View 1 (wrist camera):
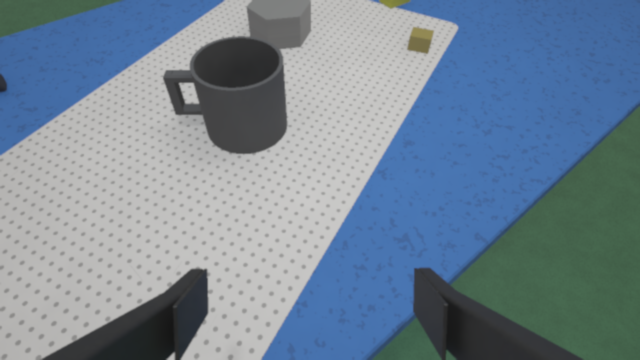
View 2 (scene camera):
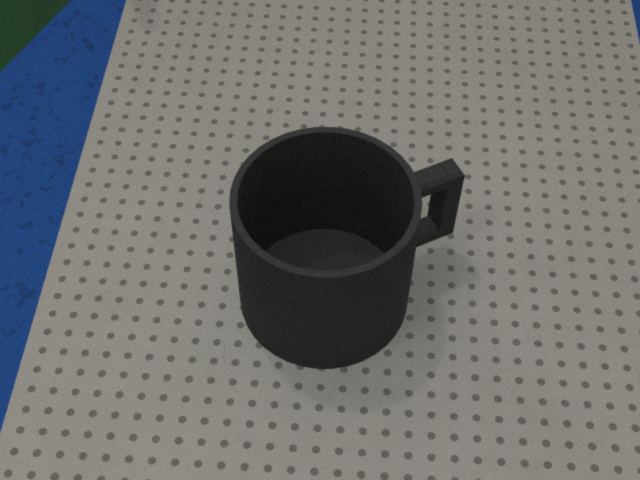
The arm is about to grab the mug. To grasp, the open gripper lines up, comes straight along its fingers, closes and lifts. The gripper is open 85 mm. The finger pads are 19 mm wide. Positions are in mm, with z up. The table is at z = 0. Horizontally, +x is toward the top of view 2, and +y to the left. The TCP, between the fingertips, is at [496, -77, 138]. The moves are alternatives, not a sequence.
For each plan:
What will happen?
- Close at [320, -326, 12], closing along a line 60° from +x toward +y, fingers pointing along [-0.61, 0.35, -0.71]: A finger catches its edge, and pushes it aside.
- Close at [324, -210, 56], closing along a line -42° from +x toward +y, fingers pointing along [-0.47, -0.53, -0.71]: A finger catches its edge, and pushes it aside.
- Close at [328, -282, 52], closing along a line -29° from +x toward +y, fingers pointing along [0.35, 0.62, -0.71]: A finger hits the mug on the way in.
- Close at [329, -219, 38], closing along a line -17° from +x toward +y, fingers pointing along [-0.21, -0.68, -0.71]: A finger hits the mug on the way in.
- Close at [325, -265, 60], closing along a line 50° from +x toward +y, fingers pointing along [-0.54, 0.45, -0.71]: It's held firmly, and lifts cleanly.
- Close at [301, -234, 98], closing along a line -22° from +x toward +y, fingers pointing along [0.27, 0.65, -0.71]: The fingers miss it, and close on air.
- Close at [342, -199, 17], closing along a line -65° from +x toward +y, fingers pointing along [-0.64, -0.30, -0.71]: The fingers miss it, and close on air.
